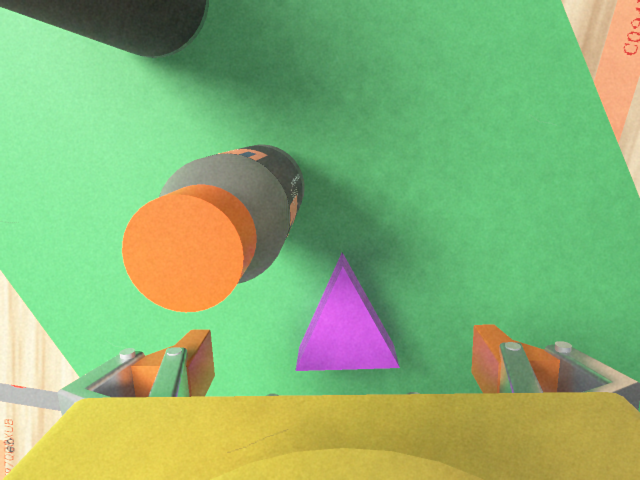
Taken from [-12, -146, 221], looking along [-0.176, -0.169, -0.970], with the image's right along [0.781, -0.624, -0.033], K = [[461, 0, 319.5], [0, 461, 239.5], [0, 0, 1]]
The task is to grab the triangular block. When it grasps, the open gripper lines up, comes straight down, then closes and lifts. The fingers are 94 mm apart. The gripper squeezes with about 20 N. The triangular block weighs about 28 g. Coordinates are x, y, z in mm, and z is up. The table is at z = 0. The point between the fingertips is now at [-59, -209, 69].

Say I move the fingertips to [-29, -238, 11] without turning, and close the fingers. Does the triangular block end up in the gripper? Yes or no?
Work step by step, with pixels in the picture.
Open fingertips: [329, 304] and [525, 300]
Their height above the table: 11 mm
Way in: a finger hits the triangular block at [314, 334].
Answer: No
